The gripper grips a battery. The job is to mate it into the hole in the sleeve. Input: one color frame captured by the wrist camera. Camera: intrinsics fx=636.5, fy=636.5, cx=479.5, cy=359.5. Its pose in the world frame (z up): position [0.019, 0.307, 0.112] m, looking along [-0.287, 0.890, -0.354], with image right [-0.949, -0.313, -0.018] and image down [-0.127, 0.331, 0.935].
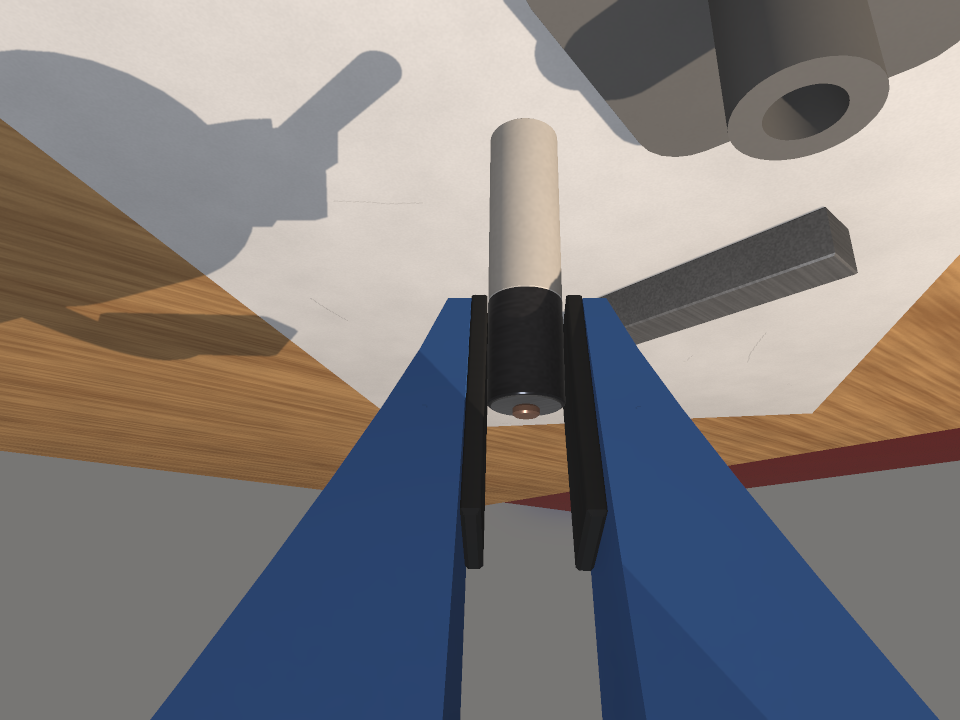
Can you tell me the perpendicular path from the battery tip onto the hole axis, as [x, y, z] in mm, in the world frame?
[-39.1, -17.4, 0.0]

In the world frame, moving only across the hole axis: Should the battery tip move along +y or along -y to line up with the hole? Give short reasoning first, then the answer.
Move right ≈ 41.7 mm, along [-0.80, -0.60, 0.00]
Move to the far side ≈ 9.6 mm, along [-0.60, 0.80, 0.00]
y: 41.7 × -0.6 + 9.6 × 0.8 = -17.3 mm
Answer: -y

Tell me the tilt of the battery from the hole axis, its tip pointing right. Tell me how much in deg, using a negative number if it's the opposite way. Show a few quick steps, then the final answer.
Tip at (523, 139)
30 mm back along its center line: (525, 311)
If it were straight, that would be at (525, 311)
The difference has a component of 0.0 px right
At about 6.9 px/mm, that's 0.0 / 6.9 = 0.0 mm
Its back end leans asin(0.0 / 30) = 0° that way
Answer: 0

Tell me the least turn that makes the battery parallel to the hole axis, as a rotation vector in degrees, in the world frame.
[0, 0, 0]

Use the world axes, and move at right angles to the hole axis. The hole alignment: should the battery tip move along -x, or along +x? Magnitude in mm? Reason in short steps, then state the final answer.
Move right ≈ 41.7 mm, along [-0.80, -0.60, 0.00]
Move to the far side ≈ 9.6 mm, along [-0.60, 0.80, 0.00]
x: 41.7 × -0.8 + 9.6 × -0.6 = -39.1 mm
Answer: -x, 39.1 mm

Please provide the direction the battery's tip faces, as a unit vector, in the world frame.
[0.00, 0.00, -1.00]

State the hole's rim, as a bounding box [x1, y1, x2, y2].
[762, 83, 849, 140]

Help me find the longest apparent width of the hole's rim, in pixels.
92 px

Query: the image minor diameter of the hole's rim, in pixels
49 px

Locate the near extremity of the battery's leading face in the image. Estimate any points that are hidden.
(515, 118)

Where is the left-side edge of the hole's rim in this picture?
(762, 121)

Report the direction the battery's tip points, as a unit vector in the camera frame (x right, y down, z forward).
[0.02, -0.94, 0.35]

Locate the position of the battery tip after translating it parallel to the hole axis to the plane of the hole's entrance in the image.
(523, 129)
